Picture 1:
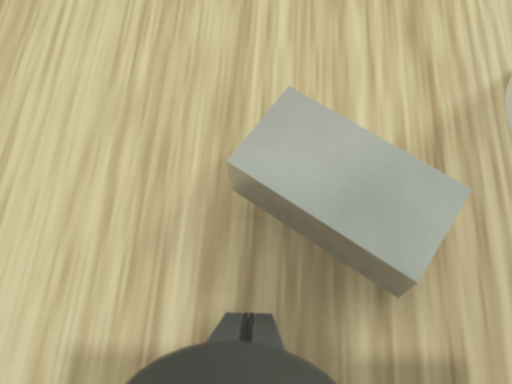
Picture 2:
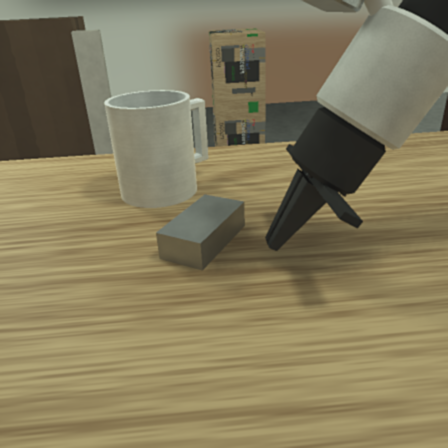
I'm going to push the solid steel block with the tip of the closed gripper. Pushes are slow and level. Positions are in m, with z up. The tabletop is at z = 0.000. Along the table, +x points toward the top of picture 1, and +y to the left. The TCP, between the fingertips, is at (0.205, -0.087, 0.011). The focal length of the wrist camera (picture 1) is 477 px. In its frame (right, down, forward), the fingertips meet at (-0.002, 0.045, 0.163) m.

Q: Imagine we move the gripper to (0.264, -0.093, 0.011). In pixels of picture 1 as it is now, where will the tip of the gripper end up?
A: (266, 170)

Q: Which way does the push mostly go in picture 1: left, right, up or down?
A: up

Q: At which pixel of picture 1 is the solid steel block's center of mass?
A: (342, 189)

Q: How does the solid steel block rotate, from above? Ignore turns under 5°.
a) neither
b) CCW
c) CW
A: c
